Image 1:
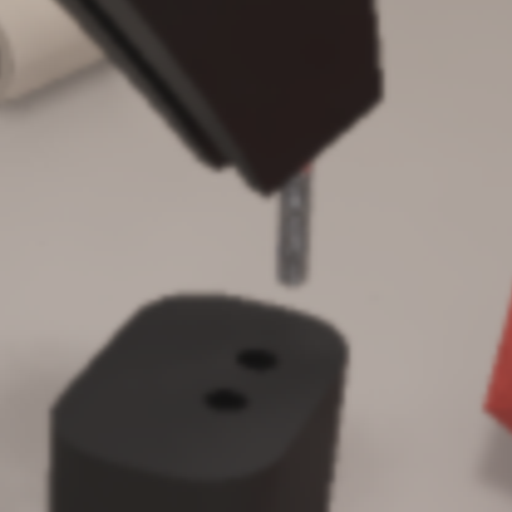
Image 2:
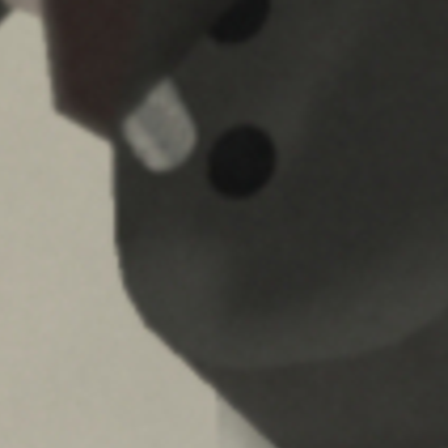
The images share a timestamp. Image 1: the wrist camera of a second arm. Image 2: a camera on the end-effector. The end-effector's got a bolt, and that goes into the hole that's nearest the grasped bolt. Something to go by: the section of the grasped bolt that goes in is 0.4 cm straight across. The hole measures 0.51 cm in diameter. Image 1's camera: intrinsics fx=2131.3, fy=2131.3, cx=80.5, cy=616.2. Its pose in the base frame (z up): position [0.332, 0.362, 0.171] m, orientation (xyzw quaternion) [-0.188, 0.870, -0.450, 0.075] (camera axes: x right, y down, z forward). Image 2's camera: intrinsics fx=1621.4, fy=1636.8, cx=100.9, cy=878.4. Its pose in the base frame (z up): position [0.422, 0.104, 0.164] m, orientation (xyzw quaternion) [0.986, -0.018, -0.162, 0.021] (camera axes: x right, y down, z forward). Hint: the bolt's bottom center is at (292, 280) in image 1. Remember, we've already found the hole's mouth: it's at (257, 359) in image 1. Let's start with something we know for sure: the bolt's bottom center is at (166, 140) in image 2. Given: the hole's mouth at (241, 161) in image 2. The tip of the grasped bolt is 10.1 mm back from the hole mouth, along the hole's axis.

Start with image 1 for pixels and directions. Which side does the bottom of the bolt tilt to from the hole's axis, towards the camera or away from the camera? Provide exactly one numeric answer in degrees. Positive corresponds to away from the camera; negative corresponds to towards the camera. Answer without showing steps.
0
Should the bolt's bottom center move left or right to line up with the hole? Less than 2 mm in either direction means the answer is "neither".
Left
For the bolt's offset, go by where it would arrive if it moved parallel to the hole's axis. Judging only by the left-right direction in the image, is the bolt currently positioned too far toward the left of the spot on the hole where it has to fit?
No
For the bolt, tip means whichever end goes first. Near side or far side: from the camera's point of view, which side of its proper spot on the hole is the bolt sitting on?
Far side
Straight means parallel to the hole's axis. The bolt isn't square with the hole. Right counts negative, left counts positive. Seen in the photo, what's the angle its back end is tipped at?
3°
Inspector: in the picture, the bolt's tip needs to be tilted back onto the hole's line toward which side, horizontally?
Left
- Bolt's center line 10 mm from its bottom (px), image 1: (295, 199)
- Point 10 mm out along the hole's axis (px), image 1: (264, 283)
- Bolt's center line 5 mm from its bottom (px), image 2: (147, 107)
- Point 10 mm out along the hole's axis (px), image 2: (204, 104)
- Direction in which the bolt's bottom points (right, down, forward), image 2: [0.27, -0.04, 0.96]
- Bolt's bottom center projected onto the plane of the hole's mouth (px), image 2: (206, 194)
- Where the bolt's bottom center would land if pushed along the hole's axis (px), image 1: (283, 358)
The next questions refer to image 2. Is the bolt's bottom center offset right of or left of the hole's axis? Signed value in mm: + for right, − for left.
-2.6
